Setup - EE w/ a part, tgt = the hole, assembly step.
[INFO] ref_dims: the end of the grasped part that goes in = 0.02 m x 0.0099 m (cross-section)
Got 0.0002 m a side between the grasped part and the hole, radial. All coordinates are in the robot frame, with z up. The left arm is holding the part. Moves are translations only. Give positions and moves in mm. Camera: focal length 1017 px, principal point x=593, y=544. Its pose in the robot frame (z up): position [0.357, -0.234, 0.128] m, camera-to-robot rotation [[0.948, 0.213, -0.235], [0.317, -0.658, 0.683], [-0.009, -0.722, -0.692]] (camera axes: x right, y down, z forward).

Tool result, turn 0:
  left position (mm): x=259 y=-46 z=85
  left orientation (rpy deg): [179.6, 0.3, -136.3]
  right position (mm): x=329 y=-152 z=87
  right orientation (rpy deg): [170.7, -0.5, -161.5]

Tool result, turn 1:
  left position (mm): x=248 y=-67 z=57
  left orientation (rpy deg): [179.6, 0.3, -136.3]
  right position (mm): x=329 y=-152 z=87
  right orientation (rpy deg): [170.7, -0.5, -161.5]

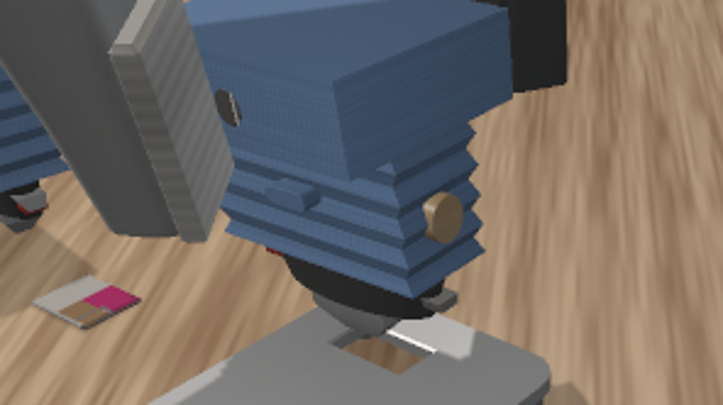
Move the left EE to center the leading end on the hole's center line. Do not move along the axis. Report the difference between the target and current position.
x=5 y=-4 z=0
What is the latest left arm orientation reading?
[179.6, 0.3, -136.3]
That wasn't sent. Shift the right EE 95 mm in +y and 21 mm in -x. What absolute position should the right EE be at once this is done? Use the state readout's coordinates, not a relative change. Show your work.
Now at x=329 y=-152 z=87
Move by x=-21 y=95 z=0
x: 329 - 21 = 308
y: -152 + 95 = -57
z: 87 + 0 = 87
Answer: x=308 y=-57 z=87
